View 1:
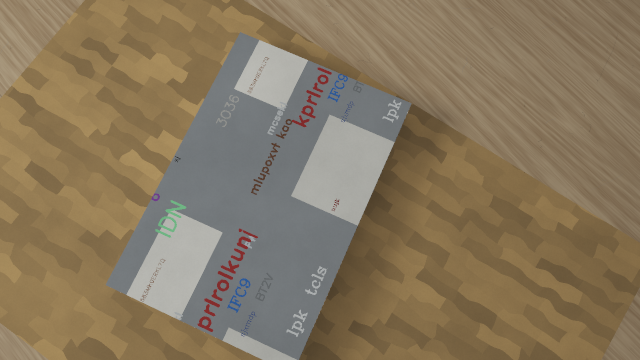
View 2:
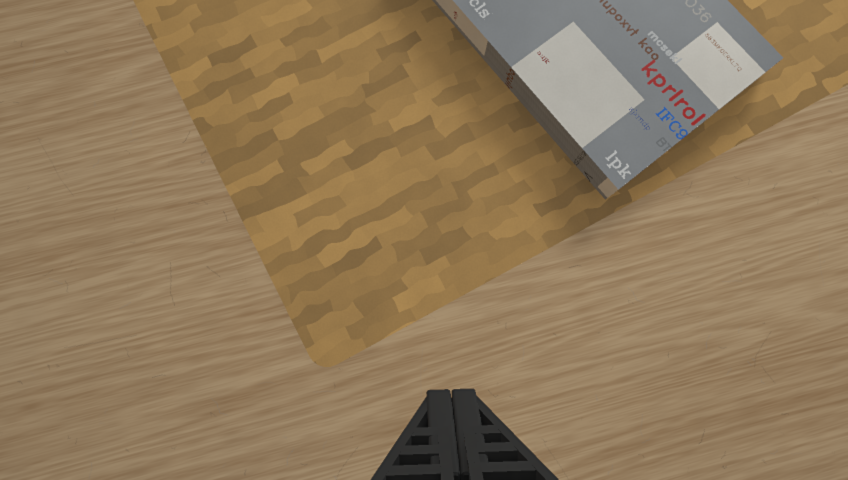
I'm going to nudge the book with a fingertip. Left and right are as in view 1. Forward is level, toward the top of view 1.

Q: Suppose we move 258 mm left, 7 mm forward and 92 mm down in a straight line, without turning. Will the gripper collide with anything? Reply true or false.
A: false
